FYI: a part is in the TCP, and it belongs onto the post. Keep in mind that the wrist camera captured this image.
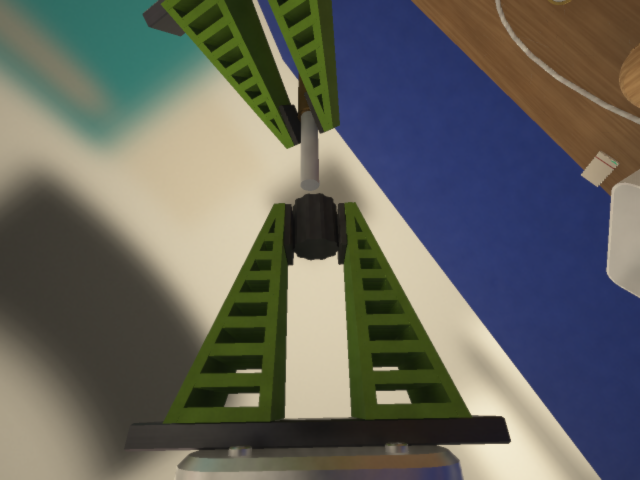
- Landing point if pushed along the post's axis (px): (314, 185)

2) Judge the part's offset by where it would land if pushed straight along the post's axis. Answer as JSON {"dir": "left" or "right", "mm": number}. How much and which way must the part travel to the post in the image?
{"dir": "left", "mm": 1.9}

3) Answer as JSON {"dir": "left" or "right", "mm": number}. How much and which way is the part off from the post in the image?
{"dir": "right", "mm": 1.9}
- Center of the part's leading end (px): (314, 206)
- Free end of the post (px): (309, 185)
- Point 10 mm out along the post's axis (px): (309, 204)

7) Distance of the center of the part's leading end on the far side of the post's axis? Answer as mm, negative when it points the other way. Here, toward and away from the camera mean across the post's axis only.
+0.1

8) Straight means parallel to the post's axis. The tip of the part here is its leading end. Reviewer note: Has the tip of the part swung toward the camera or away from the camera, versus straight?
The tip has swung 3° away from the camera.

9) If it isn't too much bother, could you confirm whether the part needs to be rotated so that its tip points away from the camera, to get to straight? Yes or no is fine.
No
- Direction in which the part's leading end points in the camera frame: [-0.04, -0.87, 0.50]
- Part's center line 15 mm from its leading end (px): (315, 237)
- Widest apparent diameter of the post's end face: 19 px
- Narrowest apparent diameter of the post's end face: 12 px
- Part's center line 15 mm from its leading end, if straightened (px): (314, 238)
